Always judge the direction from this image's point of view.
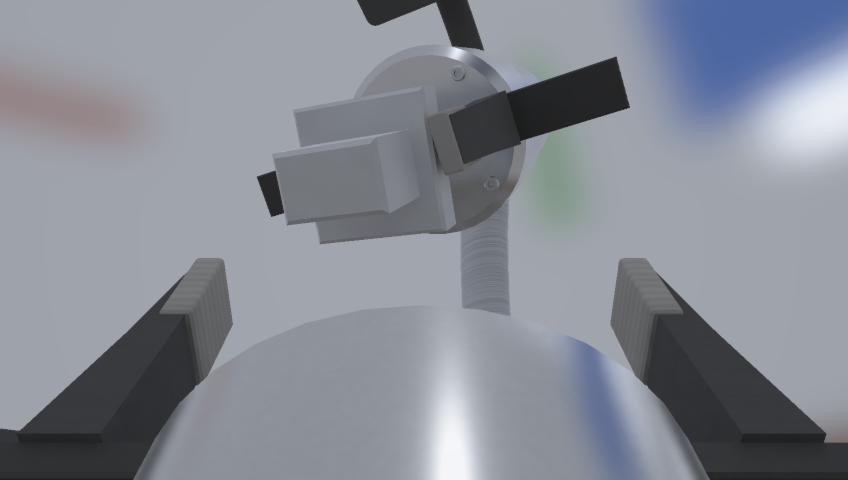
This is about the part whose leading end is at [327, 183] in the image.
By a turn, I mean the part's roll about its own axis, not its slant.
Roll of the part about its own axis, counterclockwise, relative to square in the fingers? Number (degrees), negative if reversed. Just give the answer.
-9
